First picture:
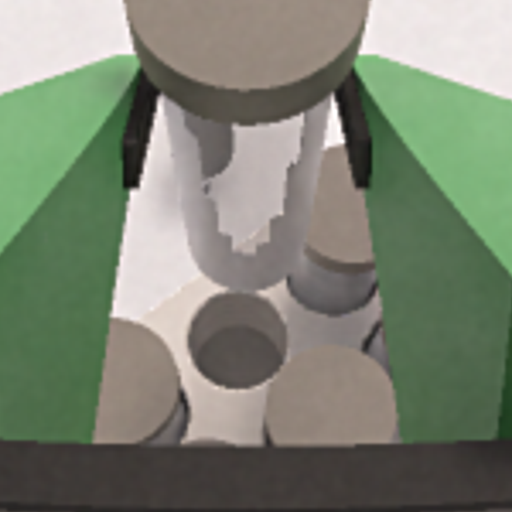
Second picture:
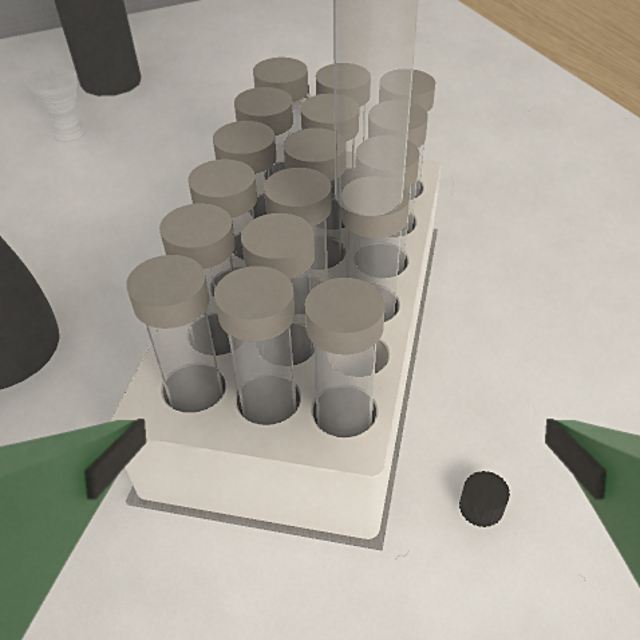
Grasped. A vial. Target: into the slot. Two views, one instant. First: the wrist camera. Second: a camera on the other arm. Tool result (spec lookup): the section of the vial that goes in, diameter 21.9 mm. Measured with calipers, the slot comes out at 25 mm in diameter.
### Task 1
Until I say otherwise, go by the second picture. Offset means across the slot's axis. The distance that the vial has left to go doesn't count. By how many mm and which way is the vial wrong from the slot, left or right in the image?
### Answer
2.0 mm right
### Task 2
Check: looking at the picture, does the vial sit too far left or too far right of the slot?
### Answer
Too far right
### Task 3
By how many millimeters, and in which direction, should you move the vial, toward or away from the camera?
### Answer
5.3 mm away from the camera
